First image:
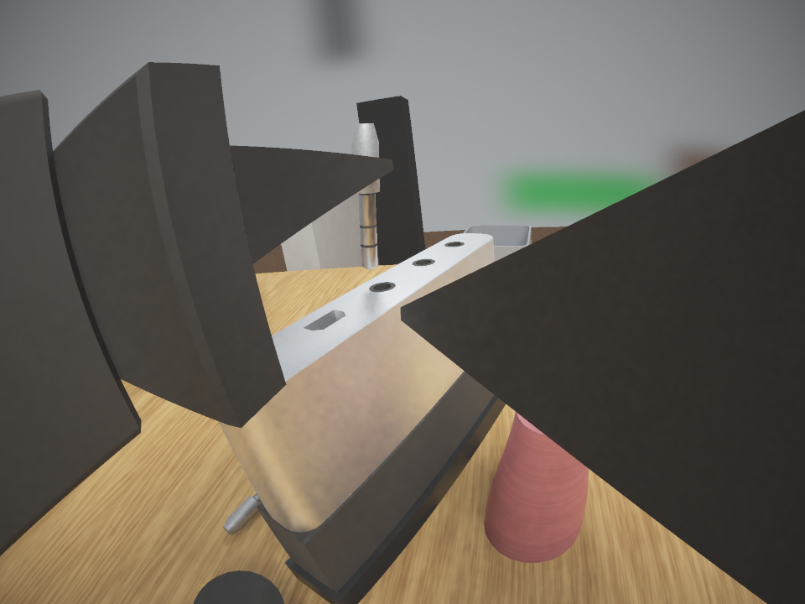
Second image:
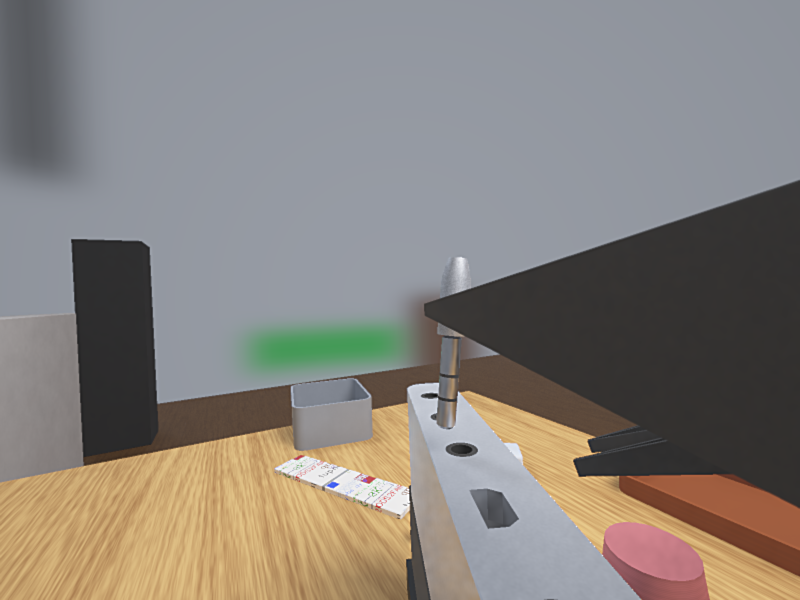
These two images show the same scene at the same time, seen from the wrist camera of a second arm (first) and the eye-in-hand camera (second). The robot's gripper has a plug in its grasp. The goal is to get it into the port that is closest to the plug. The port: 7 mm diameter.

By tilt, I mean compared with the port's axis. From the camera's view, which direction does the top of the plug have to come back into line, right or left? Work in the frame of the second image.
Left
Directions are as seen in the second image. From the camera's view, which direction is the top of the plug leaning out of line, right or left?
Right
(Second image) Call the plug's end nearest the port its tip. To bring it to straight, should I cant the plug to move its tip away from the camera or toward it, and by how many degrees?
Tip away from the camera, 3°
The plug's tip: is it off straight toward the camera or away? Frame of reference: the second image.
Toward, by 3°.
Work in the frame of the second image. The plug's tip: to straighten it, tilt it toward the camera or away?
Away, by 3°.
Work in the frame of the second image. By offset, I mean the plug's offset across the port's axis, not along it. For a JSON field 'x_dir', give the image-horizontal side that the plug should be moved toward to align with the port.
right
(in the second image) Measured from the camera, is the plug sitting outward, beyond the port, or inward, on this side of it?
Inward
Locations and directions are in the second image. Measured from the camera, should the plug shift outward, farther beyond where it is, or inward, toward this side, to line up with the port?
Outward
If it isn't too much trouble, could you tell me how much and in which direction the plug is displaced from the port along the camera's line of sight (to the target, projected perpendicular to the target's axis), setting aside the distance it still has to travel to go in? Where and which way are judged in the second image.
0.9 mm toward the camera
